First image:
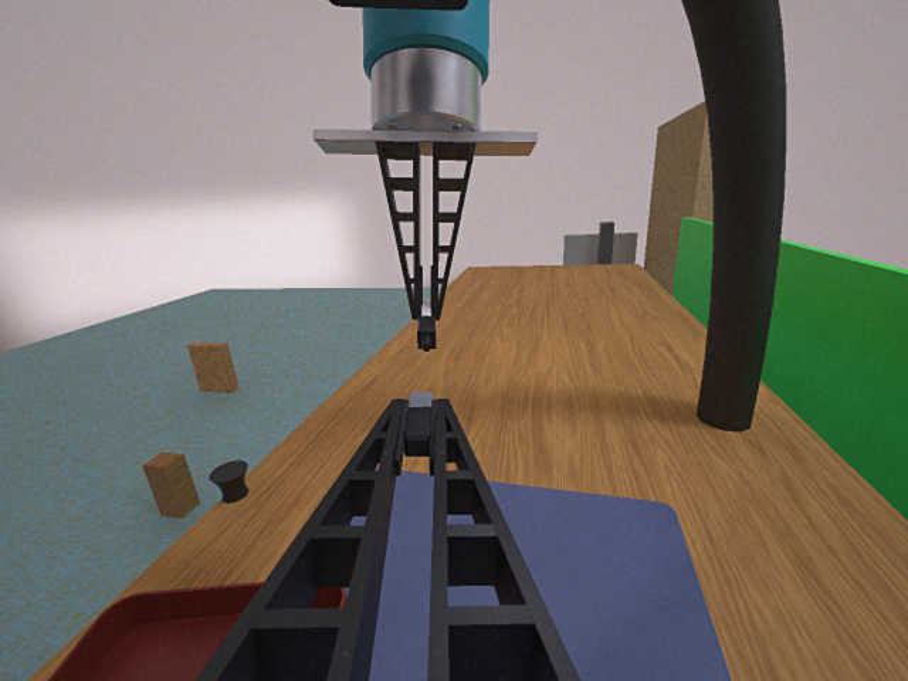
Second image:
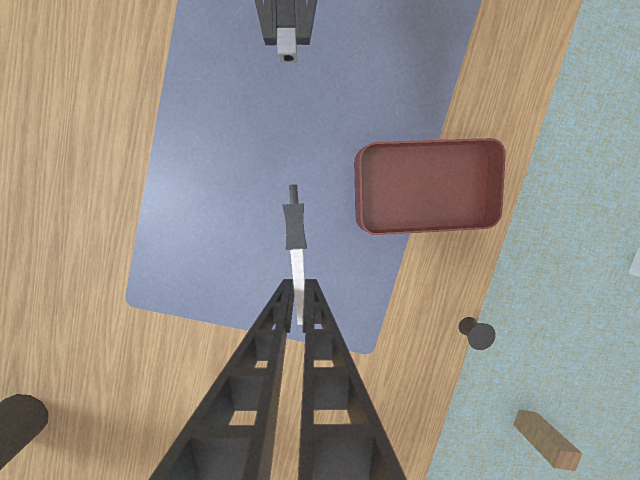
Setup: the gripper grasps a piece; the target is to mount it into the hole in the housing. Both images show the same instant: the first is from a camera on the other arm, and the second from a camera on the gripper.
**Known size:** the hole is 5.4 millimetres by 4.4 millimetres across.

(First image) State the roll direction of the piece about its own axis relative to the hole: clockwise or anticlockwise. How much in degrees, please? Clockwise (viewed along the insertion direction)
Can't tell exactly from this view: somewhere between 23° clockwise and 6° anticlockwise. I'd look again from closer, or from another side.

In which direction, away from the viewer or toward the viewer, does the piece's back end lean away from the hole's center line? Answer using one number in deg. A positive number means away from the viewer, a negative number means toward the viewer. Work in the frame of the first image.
-2

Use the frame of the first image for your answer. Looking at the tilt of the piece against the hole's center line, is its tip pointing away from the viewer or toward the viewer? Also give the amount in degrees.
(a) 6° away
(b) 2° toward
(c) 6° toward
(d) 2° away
d

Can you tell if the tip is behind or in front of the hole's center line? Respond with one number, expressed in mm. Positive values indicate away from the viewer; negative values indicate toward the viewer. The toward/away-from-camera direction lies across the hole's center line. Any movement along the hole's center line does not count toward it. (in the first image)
2.7

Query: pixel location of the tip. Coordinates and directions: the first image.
(427, 347)

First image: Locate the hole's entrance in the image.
(421, 401)

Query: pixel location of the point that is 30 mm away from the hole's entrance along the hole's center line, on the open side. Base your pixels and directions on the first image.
(425, 364)

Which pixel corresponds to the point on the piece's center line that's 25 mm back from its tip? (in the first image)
(426, 327)

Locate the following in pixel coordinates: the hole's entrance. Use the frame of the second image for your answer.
(287, 58)

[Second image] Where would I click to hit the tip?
(292, 185)

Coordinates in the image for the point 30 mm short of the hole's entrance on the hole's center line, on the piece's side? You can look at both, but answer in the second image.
(289, 129)

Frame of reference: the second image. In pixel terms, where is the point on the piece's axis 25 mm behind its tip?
(296, 238)

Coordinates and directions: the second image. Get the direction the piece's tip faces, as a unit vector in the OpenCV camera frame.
[-0.07, -1.00, -0.07]

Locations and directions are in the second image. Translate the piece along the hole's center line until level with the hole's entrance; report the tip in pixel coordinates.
(288, 61)

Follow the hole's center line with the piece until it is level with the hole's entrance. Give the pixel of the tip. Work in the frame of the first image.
(421, 408)

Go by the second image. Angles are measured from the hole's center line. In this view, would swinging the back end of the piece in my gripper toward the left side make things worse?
No

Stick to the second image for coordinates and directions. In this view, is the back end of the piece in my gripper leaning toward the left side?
No
